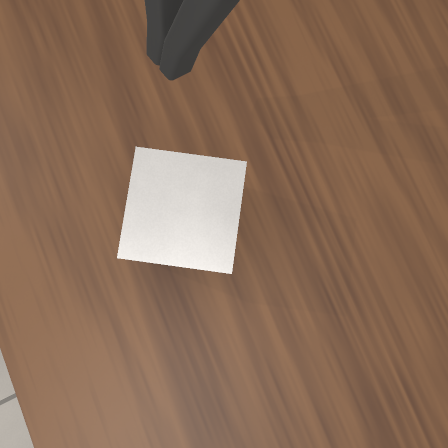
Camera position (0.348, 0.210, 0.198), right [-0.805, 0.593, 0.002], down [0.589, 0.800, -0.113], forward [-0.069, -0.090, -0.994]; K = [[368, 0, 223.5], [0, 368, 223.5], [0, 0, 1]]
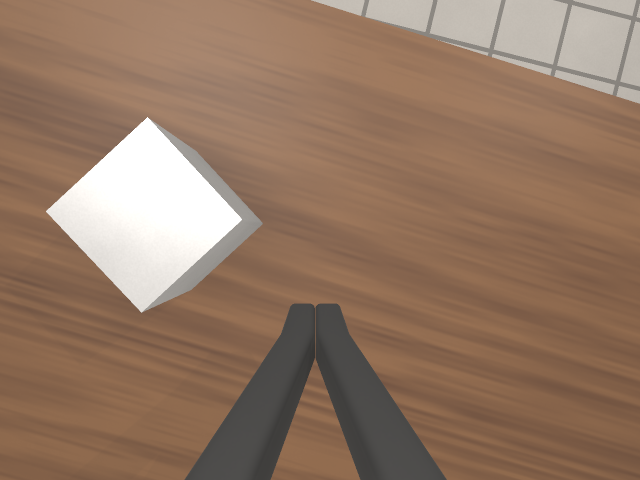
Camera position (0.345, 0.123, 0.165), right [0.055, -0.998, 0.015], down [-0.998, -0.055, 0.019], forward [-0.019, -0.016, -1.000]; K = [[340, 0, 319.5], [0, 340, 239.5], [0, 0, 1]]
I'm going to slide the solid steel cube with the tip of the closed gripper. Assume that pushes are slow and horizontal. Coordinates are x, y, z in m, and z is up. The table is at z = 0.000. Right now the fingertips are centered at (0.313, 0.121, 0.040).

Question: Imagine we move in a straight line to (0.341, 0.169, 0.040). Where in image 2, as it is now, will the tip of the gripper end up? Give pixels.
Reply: (189, 236)

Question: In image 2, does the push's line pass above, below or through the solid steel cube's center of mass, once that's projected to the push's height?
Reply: Through it

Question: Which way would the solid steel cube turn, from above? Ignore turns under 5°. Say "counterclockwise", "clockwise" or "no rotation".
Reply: no rotation

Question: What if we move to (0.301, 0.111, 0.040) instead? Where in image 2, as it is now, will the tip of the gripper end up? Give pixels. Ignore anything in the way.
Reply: (339, 353)

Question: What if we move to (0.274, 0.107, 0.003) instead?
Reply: (339, 383)

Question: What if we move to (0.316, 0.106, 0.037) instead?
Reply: (354, 313)

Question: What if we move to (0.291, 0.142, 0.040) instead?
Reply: (254, 377)

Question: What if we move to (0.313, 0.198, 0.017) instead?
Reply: (138, 296)
